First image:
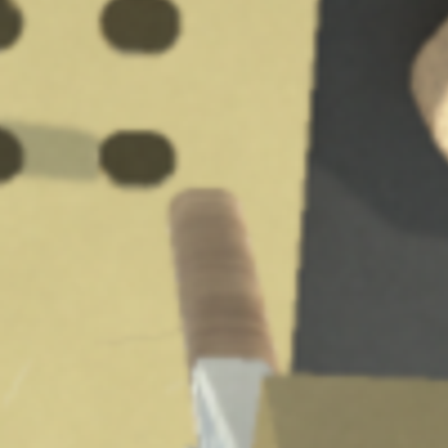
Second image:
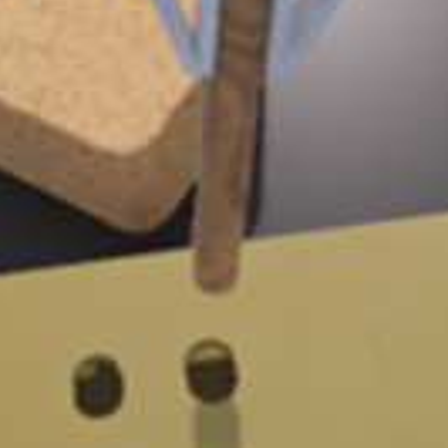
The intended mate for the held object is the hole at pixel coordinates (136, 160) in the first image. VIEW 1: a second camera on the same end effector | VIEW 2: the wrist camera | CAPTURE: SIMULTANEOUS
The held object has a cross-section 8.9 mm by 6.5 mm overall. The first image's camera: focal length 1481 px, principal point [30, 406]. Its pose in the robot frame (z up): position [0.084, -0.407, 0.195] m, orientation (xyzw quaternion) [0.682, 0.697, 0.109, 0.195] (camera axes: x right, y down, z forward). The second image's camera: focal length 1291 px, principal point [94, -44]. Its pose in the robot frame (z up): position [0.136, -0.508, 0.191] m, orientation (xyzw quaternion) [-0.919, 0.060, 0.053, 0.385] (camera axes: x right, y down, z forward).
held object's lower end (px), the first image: [204, 213]
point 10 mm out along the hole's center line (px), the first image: [131, 182]
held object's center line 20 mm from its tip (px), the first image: [220, 297]
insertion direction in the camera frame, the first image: [0.12, -0.42, 0.90]
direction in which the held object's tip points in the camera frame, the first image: [0.02, -0.55, 0.83]
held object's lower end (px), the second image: [214, 270]
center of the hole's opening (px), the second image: [210, 370]
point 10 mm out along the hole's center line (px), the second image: [205, 336]
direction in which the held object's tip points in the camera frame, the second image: [0.00, 0.78, 0.62]
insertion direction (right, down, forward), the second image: [0.14, 0.70, 0.70]
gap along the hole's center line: 13 mm
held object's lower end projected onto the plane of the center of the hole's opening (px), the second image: [221, 314]
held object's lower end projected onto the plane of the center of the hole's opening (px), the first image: [206, 183]
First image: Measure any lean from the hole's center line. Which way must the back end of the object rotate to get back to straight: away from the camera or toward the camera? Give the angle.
Toward the camera, 8°
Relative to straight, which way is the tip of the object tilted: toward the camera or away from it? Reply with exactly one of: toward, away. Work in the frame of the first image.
toward
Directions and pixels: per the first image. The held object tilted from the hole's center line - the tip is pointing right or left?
left
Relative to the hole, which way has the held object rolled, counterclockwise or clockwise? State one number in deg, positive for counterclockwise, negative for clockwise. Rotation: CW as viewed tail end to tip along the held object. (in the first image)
-3
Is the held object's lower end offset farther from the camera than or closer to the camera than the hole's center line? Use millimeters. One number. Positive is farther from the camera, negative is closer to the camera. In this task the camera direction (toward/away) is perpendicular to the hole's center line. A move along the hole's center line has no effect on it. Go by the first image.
2
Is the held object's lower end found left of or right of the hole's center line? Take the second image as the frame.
right
